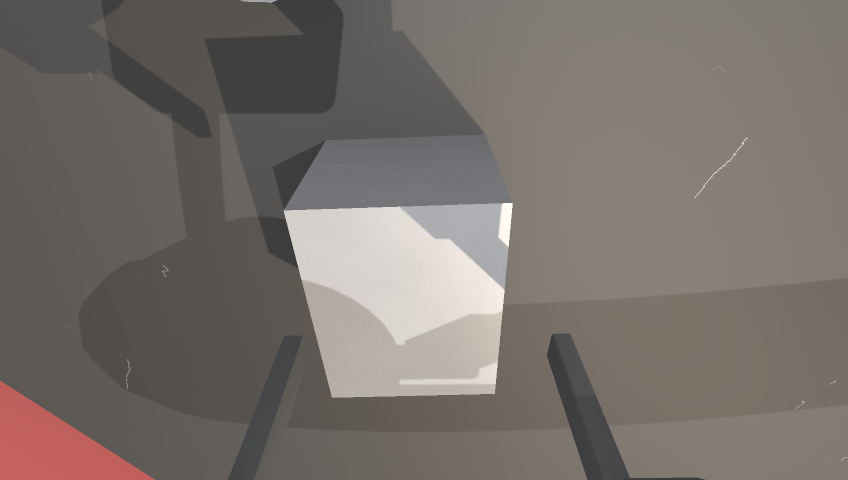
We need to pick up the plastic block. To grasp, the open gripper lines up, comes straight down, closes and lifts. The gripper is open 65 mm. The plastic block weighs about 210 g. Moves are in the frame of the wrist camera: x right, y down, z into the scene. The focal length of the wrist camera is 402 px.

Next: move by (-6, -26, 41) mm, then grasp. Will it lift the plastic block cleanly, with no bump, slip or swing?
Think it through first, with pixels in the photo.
Open fingertips: (322, 247) and (498, 246)
Their height above the table: 19 mm
Way in: clear.
The fingers overlap it by 33 mm from their tips.
Width at the pads: 57 mm
Once gripped, the pads press on it head-on.
Weight: about 210 g
Center of mass: (409, 265), 4 mm horizontally from the middle of where it's gripped
The pads can hold that.
Answer: Yes
